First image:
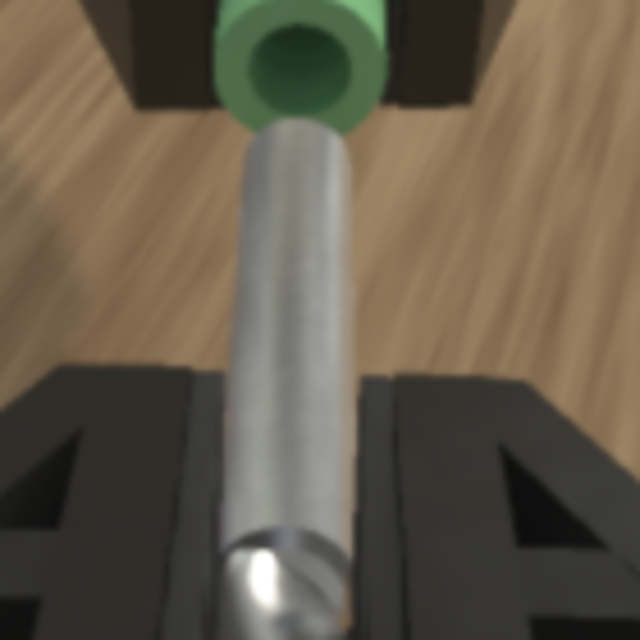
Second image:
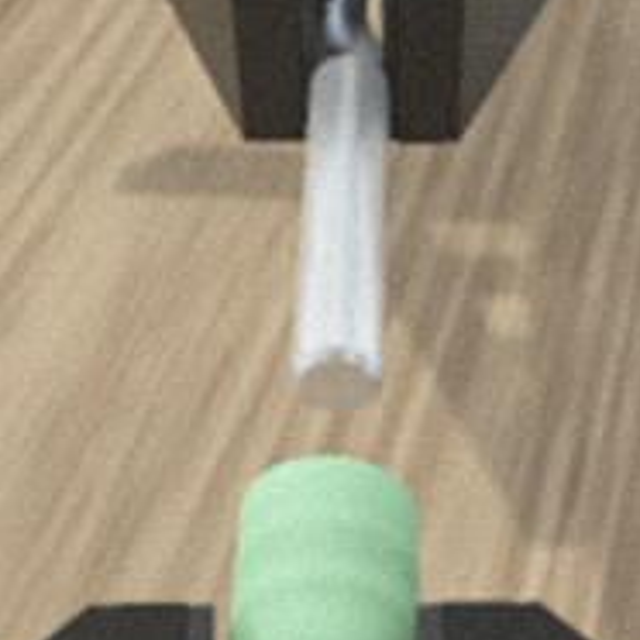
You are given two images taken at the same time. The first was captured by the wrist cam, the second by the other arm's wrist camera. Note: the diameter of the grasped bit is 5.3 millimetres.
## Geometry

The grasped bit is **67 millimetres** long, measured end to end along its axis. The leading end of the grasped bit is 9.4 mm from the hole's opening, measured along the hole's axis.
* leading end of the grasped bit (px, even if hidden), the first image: (296, 161)
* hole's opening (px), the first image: (299, 70)
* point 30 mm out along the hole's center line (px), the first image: (287, 432)
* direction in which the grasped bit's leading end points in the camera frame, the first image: [0.02, -0.35, 0.94]
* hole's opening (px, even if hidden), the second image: (330, 517)
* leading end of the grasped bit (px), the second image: (336, 386)
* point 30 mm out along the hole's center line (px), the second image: (346, 166)
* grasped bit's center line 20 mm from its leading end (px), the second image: (345, 169)
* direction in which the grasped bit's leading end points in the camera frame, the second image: [-0.05, 0.62, -0.78]
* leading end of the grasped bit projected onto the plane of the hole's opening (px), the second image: (330, 516)
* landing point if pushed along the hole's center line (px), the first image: (299, 68)
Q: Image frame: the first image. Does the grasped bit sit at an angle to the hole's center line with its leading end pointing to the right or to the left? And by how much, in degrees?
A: 0°
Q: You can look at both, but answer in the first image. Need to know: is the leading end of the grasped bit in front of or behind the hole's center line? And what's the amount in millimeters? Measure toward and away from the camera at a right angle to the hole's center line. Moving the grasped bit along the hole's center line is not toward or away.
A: in front, 0.1 mm
